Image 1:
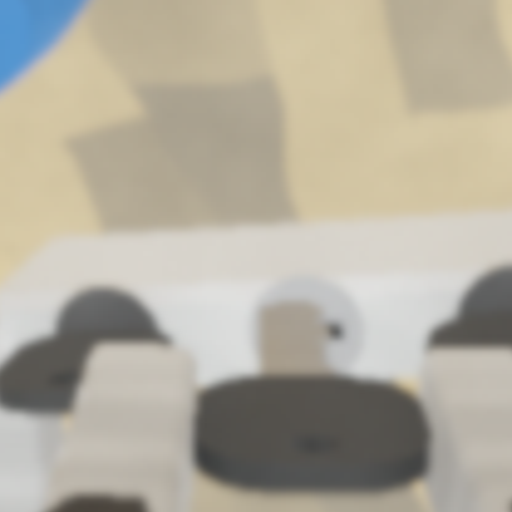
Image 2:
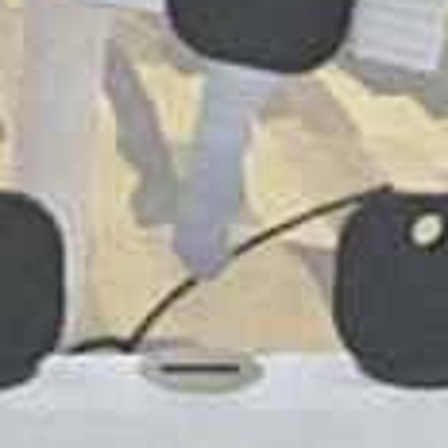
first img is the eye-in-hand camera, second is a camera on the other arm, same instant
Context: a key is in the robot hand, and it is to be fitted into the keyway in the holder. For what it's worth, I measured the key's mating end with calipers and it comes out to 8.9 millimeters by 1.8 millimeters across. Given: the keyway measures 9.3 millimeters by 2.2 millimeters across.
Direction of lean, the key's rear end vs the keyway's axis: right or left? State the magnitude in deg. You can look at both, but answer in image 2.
10.5 degrees right
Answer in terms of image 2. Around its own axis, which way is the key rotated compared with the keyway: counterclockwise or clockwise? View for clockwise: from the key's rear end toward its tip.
clockwise
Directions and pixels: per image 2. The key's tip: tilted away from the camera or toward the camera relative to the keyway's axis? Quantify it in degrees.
1.6 degrees toward
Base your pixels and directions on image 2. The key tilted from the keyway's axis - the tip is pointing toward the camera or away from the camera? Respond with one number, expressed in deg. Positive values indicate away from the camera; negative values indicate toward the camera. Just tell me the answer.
-1.6
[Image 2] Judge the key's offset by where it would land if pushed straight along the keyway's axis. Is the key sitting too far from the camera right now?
Yes
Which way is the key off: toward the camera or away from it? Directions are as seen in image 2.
Away from the camera, 6.5 mm.
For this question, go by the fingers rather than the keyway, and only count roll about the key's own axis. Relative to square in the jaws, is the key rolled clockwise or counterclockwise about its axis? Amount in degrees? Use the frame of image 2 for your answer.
0.0 degrees
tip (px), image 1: [295, 307]
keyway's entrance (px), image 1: [306, 331]
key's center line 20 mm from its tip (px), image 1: [302, 367]
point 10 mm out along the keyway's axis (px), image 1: [294, 361]
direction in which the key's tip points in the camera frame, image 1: [0.04, -0.19, 0.98]
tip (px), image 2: [202, 277]
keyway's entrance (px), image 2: [200, 368]
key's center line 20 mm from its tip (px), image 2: [236, 114]
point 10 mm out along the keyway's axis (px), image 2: [202, 287]
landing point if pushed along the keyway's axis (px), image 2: [200, 349]
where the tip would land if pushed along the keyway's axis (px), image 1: [305, 283]
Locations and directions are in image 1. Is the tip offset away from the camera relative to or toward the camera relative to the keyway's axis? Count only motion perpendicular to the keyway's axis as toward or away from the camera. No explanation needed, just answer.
toward
